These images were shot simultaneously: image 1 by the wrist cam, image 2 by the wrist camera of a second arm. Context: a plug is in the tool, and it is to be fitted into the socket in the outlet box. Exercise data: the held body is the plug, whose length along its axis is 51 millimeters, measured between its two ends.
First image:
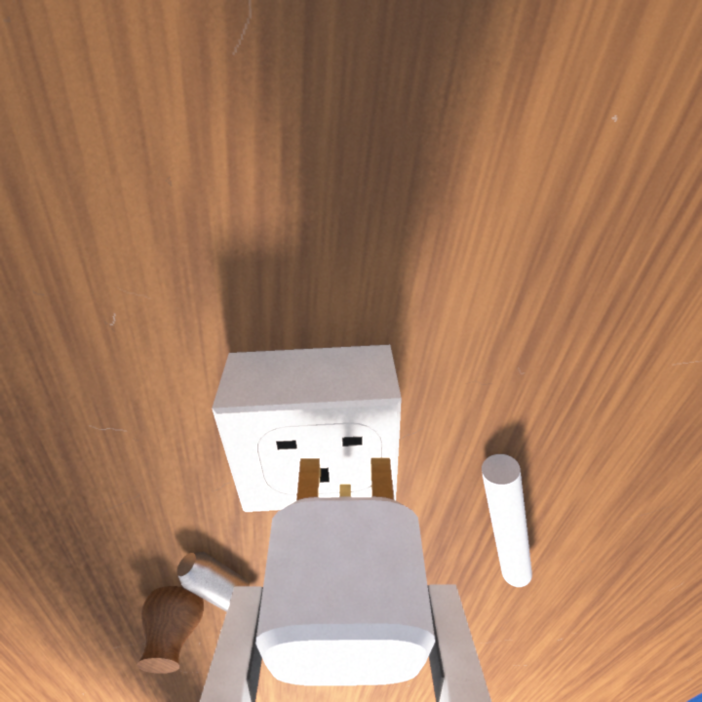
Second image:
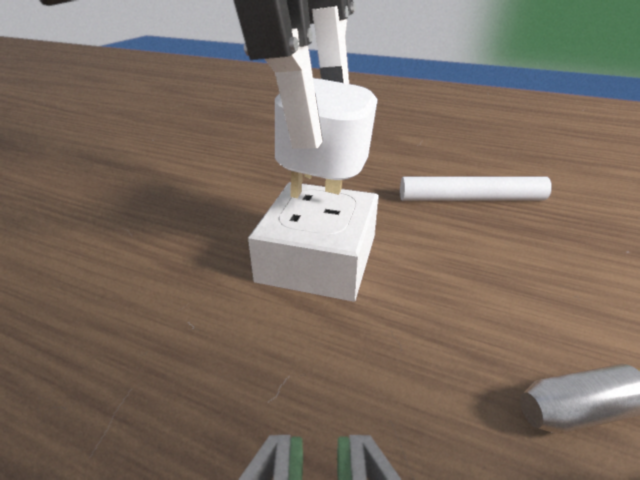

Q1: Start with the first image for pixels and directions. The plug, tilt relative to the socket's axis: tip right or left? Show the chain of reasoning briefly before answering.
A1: Tip at (345, 476)
50 mm back along its center line: (345, 658)
If it were straight, that would be at (352, 652)
The difference has a component of 7.0 px left
At about 4.18 px/mm, that's 7.0 / 4.18 = 1.7 mm
Its back end leans asin(1.7 / 50) = 2° that way, so its tip points right
So: right

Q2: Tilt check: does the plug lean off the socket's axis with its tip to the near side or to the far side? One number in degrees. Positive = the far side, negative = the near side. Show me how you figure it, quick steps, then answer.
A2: If it were straight, the plug would be seen about 53° from end-on
It's seen about 58° from end-on
Its back end leans 58 - 53 = 5° to the far side, so its tip points to the near side
So: -5

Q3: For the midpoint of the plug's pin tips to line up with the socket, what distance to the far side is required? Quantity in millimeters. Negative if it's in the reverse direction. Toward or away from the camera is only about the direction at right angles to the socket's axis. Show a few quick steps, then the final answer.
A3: The first image: tip at (345, 476), socket at (321, 461)
The second image: tip at (319, 189), socket at (318, 209)
Let g be the gap along the axis, d the offset away from the first image's camera, and s the offset to the right in the first image
s ≈ 7.9 mm
In the first image it looks 4.9 mm out along the axis: 0.77 g + 0.63 d - 0.02 s = 4.9
In the second image it looks 0.6 mm across the axis (right is positive): 0.95 d + 0.32 s = 0.6
Solving: g = 8.2 mm, d = -2.0 mm
So: 2.0

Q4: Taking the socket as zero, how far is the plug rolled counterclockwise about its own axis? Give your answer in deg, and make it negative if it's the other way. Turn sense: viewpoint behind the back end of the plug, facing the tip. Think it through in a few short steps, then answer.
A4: Across its tip, its midline runs from (302, 477) to (388, 476)
Matched to the socket, that would run from (302, 478) to (388, 475)
So it's rolled about 2° clockwise
So: -2

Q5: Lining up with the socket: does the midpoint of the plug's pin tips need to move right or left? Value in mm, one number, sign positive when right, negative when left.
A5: -7.9

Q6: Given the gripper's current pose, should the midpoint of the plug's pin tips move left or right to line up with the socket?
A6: left
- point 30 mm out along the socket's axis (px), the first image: (320, 544)
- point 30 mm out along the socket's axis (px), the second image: (318, 158)
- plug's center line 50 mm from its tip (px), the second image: (327, 97)
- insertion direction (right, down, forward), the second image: [0.00, 0.81, 0.59]
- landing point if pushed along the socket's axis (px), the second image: (319, 202)
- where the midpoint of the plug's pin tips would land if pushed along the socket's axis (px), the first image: (344, 457)

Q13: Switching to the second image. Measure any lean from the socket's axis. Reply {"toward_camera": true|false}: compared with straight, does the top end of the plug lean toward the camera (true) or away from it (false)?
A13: {"toward_camera": true}
